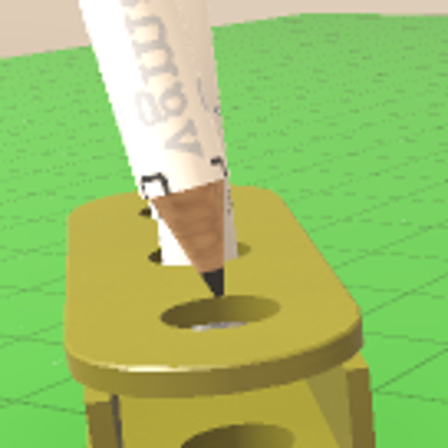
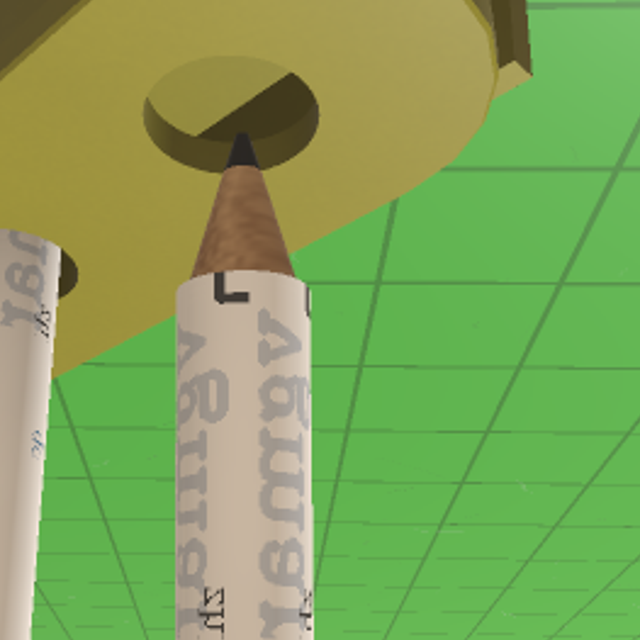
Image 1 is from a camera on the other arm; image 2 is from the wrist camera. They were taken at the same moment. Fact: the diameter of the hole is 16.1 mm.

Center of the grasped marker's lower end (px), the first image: x=219, y=296
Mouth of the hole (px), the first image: x=221, y=311
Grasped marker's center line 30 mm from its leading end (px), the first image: x=149, y=67
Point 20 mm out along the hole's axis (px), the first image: x=202, y=162
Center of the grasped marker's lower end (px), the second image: x=242, y=135
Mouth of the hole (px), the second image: x=230, y=119
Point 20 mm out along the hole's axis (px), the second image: x=226, y=312
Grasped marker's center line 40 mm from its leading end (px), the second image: x=243, y=579
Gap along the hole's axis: 3 mm
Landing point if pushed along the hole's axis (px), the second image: x=242, y=111
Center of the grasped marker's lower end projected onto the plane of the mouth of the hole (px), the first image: x=222, y=314
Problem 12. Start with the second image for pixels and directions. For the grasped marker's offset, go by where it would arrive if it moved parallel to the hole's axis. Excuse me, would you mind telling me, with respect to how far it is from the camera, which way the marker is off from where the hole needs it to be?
Too near the camera
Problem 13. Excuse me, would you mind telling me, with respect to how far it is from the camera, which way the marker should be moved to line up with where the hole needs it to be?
Farther from the camera
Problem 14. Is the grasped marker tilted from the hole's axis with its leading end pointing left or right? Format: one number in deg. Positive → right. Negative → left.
-1.3
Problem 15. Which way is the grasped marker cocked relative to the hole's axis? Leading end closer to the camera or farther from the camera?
Closer
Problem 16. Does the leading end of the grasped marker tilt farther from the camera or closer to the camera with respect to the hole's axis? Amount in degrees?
Closer, 12.3°
